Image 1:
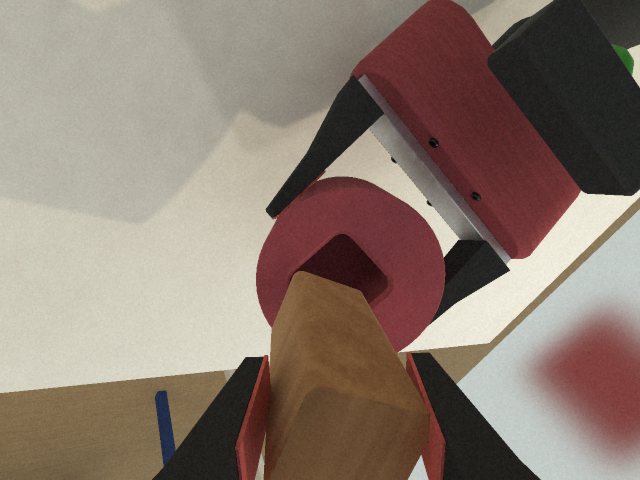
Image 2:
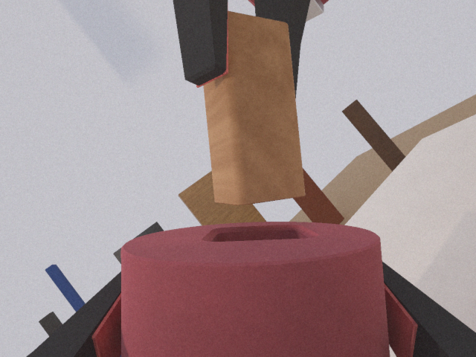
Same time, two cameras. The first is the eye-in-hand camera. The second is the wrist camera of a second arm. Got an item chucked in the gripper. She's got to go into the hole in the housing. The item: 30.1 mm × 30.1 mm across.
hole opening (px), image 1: (339, 283)
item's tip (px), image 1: (317, 313)
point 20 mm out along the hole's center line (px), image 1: (343, 303)
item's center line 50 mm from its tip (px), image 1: (336, 399)
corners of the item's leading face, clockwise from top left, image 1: (296, 268), (365, 292), (336, 354), (268, 334)
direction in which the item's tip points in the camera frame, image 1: [-0.13, -0.24, 0.96]
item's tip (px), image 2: (257, 199)
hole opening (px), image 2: (258, 231)
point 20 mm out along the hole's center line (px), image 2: (256, 177)
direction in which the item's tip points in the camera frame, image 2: [0.10, 1.00, -0.01]
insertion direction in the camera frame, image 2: [0.04, 1.00, -0.08]
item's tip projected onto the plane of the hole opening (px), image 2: (258, 227)
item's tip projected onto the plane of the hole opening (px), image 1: (317, 300)
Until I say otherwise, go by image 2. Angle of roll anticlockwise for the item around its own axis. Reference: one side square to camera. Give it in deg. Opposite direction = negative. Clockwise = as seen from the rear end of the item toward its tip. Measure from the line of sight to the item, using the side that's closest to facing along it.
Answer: 28
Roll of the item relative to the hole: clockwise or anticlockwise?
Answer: anticlockwise
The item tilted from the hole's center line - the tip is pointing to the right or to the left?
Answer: right
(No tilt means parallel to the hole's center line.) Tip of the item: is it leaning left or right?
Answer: Right.
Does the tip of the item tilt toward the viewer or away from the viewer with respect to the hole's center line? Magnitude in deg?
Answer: away, 4°
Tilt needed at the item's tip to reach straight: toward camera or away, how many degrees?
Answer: Toward, 4°
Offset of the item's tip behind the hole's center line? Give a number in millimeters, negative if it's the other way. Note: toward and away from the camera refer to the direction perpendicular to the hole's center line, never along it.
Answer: 13
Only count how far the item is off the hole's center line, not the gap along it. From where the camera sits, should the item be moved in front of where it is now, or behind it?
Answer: in front
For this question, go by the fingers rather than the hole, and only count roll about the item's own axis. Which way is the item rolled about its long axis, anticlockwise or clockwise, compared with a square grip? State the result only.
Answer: clockwise
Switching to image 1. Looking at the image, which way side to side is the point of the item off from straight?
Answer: Left
